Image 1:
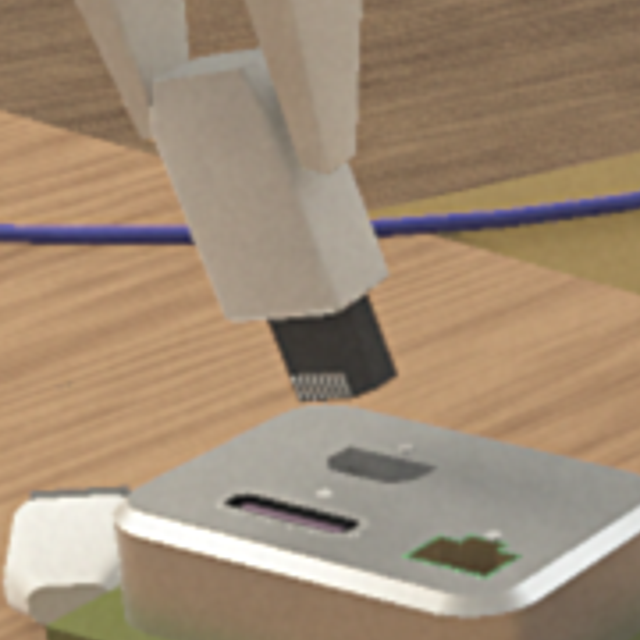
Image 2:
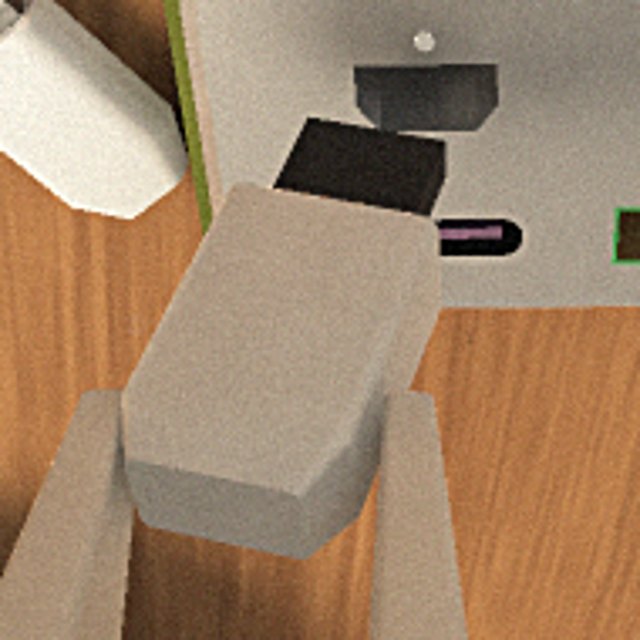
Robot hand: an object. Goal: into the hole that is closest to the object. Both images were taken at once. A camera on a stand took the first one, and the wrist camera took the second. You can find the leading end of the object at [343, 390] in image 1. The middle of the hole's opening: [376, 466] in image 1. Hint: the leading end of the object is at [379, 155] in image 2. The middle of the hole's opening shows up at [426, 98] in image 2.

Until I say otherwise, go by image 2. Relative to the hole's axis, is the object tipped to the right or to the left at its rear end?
Left
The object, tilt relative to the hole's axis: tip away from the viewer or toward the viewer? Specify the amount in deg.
7° toward
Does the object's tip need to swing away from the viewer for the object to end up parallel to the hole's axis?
Yes
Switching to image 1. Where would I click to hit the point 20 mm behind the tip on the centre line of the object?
[290, 253]
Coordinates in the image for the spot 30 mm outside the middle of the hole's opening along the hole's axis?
[360, 257]
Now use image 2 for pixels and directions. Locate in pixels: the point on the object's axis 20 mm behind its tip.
[316, 294]
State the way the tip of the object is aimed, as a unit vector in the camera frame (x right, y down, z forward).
[0.25, -0.78, 0.57]
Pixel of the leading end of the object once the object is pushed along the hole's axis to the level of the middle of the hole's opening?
[382, 98]
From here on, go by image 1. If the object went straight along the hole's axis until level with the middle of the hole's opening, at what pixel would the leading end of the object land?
[348, 459]
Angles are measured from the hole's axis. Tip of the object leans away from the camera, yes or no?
No
